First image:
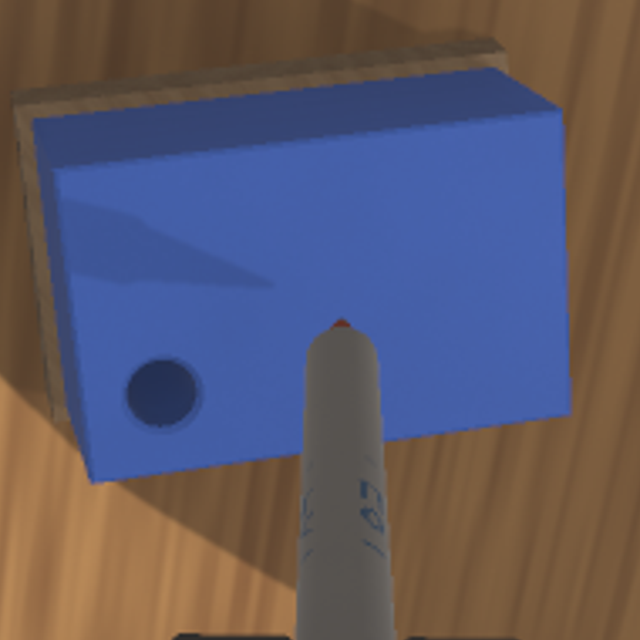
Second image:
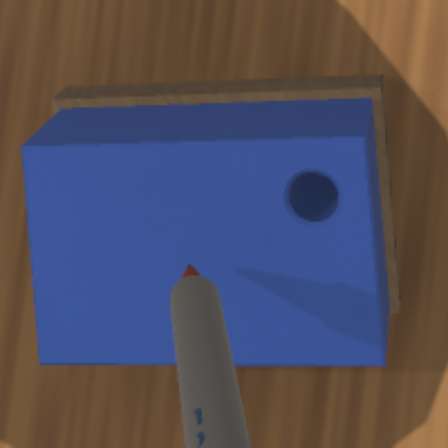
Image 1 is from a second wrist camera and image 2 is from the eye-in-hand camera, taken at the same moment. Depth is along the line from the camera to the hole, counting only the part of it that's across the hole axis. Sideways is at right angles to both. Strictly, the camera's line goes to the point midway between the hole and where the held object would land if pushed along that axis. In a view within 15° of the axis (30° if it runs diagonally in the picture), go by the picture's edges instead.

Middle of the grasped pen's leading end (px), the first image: (341, 320)
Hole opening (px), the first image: (162, 395)
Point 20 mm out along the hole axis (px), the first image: (184, 446)
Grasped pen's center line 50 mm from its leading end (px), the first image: (342, 455)
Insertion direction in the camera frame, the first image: [-0.22, -0.35, 0.91]
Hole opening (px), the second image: (313, 198)
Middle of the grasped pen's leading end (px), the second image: (189, 266)
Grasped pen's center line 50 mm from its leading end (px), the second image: (207, 380)
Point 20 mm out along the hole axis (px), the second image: (304, 232)
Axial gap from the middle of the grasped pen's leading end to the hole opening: 0.009 m
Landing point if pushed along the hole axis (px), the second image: (196, 251)
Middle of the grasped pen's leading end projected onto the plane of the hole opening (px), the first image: (327, 302)

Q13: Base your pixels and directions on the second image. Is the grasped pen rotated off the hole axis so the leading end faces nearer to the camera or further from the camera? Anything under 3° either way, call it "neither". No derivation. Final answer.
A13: Further

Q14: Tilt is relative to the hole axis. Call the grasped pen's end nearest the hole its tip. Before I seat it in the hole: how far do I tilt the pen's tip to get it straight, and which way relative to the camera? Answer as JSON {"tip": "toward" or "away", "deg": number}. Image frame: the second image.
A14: {"tip": "toward", "deg": 5}

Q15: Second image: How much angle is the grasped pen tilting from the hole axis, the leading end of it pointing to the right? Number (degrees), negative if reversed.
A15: -12

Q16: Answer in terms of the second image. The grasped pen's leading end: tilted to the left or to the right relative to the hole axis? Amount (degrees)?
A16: Left, 12°

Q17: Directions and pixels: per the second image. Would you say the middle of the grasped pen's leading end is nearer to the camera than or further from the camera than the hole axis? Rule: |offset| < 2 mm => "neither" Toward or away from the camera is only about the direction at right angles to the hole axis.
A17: Further

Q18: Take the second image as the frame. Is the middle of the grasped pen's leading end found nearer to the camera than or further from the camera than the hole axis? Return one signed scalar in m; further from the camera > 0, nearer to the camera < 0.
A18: 0.019

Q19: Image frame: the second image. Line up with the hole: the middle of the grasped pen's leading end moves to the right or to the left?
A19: Right

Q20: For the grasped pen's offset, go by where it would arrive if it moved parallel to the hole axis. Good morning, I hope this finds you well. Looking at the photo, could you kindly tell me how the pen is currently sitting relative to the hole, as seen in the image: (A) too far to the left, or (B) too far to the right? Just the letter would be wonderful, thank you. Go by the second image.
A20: A

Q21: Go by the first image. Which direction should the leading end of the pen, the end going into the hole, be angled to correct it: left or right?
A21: left
